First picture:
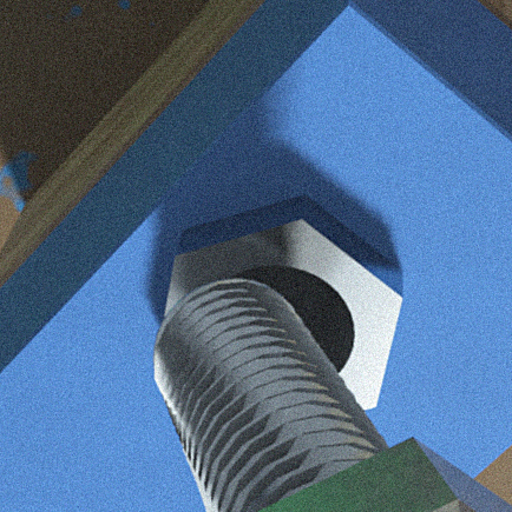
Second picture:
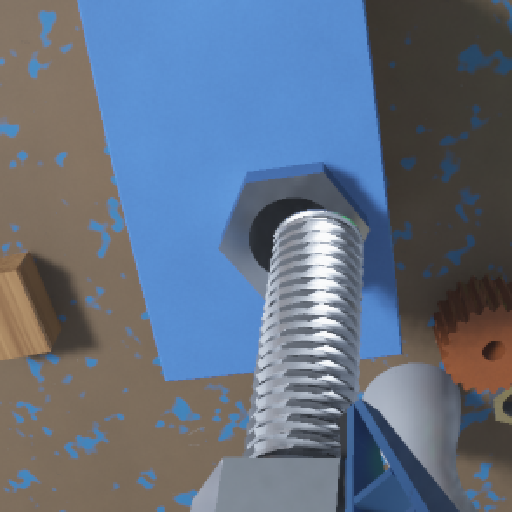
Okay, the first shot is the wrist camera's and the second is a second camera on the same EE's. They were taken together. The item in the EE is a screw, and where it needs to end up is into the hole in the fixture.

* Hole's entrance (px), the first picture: [277, 333]
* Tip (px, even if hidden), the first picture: [227, 347]
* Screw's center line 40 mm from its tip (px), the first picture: [307, 499]
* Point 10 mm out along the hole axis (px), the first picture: [271, 376]
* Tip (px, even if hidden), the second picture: [319, 240]
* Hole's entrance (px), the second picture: [294, 239]
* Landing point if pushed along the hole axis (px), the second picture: [318, 227]
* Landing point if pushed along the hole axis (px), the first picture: [233, 318]

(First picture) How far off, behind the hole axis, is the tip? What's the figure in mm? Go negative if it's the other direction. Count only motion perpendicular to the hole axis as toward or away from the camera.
-1

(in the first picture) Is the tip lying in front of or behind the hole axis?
In front

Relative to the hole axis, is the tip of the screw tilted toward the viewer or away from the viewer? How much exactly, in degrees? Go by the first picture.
Away, 13 degrees

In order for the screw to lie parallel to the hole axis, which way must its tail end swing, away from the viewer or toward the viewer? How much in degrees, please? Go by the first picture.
Away, 13 degrees

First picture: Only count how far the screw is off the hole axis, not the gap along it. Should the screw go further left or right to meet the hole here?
right

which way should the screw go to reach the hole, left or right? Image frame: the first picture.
right

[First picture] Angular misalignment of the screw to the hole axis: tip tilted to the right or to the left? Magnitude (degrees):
Left, 16 degrees

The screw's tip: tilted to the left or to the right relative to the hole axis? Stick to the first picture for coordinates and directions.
Left
